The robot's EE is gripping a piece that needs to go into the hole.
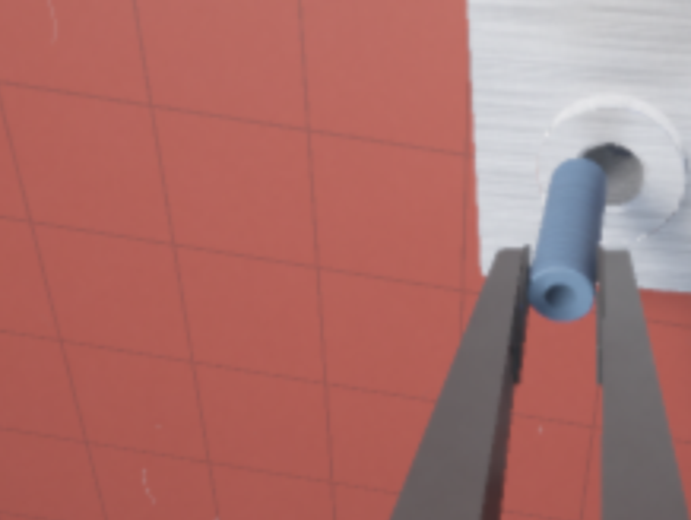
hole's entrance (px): (610,177)
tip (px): (578,183)
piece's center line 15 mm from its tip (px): (570,236)
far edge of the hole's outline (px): (600,206)
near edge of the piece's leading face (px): (586,159)
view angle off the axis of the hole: 25°
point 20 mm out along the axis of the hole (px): (594,231)
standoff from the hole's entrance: 1.4 cm
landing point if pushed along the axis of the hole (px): (591,148)
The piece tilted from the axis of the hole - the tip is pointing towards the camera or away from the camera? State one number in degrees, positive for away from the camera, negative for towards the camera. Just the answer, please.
-4
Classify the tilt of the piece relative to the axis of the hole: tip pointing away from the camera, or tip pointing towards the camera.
towards
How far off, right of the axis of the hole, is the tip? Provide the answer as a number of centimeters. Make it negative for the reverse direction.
-0.5
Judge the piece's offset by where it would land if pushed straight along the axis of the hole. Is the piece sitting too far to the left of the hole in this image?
Yes
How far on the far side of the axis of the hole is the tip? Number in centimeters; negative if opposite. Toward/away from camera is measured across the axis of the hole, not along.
-0.4
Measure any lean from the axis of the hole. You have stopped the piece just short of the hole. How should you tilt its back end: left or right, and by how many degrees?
Left, 5°
